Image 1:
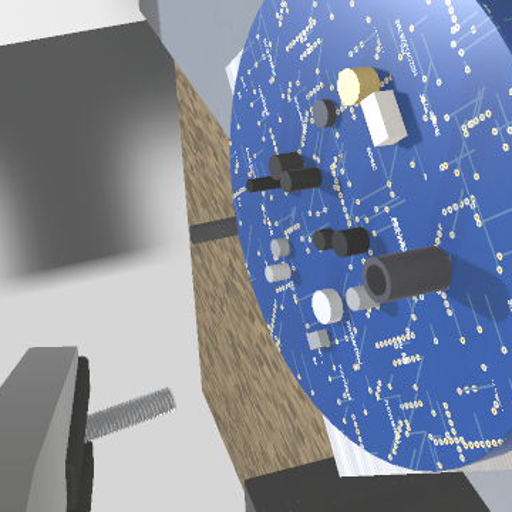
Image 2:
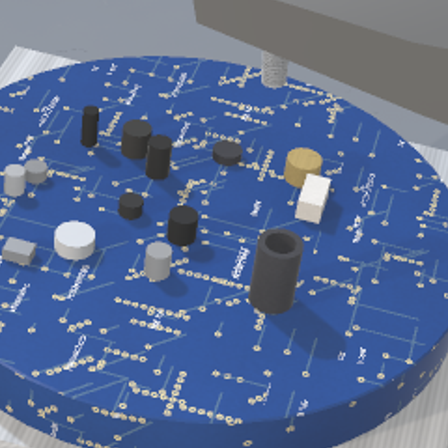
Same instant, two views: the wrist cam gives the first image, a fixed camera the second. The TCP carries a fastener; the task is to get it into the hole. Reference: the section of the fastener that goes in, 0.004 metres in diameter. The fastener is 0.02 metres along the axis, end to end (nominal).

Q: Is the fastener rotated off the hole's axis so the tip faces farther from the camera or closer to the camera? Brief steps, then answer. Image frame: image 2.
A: If it were straight, the fastener would be seen about 56° from end-on
It's seen about 51° from end-on
Its tail end leans 56 - 51 = 5° closer to the camera, so its tip points farther from the camera
Answer: Farther
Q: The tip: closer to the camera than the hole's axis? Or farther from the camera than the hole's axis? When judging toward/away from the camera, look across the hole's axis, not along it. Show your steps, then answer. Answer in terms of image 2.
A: Image 2: tip at x=273, y=80, hole at x=280, y=243
Image 1: tip at x=171, y=398, hole at x=376, y=280
Let g be the gap along the axis, d the offset away from image 2's camera, and s the offset to the right in image 2
s ≈ -5.6 mm
In image 2 it looks 24.1 mm out along the axis: 0.77 g + 0.64 d + 0.01 s = 24.1
In image 1 it looks 11.7 mm across the axis (down is positive): -0.97 d - 0.22 s = 11.7
Solving: g = 40.3 mm, d = -10.8 mm
Answer: Closer
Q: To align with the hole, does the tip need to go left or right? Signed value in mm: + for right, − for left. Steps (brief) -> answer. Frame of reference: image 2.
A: Tip at x=273, y=80, hole at x=280, y=243
Gap along the axis ≈ 40.1 mm
Pushed straight in, it lands at x=241, y=278
Its miss has a component of 32.8 px left
Scale that way ≈ 5.89 px/mm
Offset = 32.8 / 5.89 = 5.6 mm
Answer: 5.6
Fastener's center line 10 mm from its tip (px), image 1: x=112, y=419
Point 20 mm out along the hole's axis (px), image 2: x=297, y=151
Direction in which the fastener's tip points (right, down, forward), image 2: [-0.06, 0.75, 0.65]
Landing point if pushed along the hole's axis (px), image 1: x=382, y=348
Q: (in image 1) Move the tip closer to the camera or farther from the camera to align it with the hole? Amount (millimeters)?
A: Closer, 3.5 mm
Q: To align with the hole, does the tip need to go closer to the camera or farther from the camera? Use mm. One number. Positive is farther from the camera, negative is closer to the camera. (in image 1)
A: -3.5
